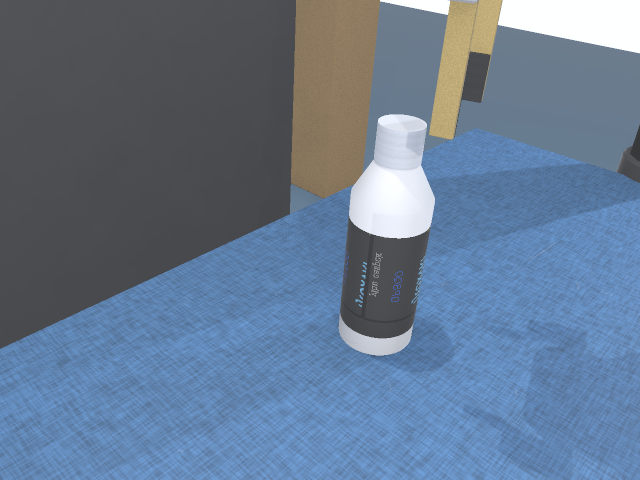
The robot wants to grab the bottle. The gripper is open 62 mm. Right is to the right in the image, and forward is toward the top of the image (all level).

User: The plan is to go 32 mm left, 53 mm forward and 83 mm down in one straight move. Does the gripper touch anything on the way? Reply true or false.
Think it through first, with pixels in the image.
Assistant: Path of the gripper's tip: [457, 116] to [374, 202]
Height above the table: 163 mm to 80 mm
After 48 mm, a finger hits the bottle at [388, 178].
Answer: true
